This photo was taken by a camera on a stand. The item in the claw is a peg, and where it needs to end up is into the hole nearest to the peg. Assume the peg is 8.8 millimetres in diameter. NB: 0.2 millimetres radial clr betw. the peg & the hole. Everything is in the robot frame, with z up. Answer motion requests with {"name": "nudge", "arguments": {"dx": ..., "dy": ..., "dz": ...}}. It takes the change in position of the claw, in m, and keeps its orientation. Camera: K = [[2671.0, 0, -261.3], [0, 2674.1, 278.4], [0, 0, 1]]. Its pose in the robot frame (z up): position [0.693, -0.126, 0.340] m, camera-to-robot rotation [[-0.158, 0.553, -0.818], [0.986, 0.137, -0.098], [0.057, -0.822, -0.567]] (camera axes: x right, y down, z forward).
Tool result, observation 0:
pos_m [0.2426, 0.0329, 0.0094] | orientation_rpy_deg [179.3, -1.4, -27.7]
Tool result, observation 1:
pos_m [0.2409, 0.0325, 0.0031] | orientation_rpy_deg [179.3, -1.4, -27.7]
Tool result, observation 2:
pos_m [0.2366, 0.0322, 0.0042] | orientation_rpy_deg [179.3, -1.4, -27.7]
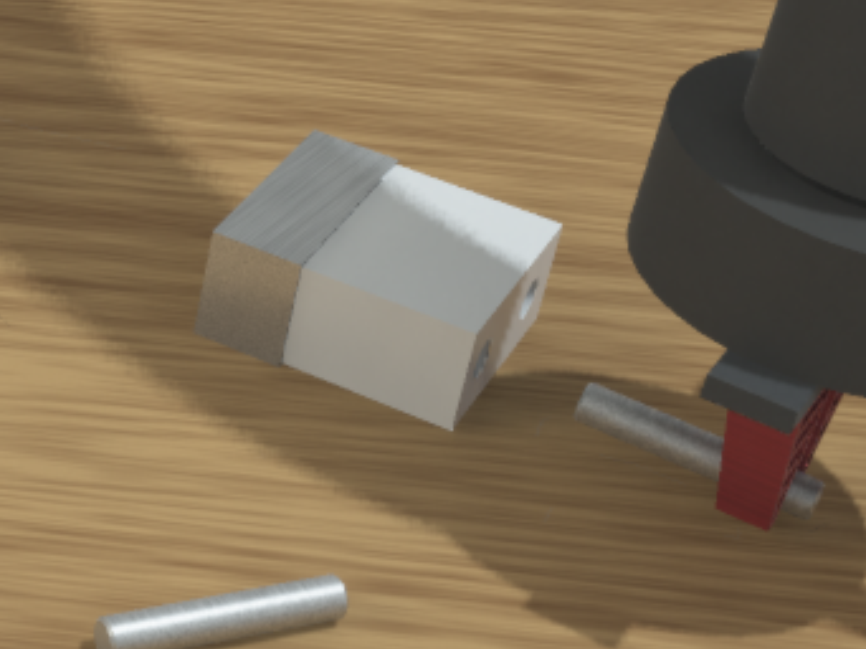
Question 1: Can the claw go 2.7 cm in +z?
{"name": "nudge", "arguments": {"dx": 0.0000, "dy": 0.0000, "dz": 0.0270}}

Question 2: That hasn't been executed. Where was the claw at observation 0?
[0.2426, 0.0329, 0.0094]
